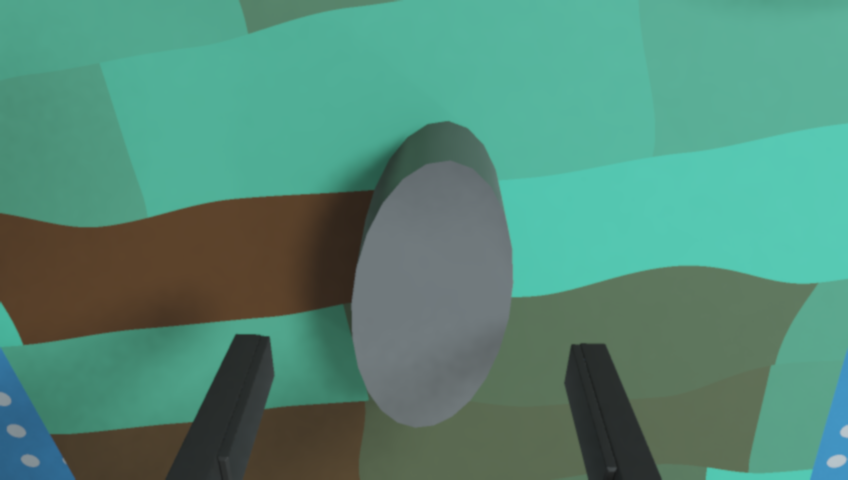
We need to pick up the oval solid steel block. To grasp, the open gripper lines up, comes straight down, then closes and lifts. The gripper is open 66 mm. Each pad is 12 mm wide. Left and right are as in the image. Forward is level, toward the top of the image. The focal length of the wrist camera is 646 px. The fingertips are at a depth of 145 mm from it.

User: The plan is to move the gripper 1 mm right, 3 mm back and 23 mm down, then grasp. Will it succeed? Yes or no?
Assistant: Yes

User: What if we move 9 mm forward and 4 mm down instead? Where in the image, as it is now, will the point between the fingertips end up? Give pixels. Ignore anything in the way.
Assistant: [420, 317]

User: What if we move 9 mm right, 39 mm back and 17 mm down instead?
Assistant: [453, 426]

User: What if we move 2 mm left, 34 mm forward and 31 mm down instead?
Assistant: [414, 163]
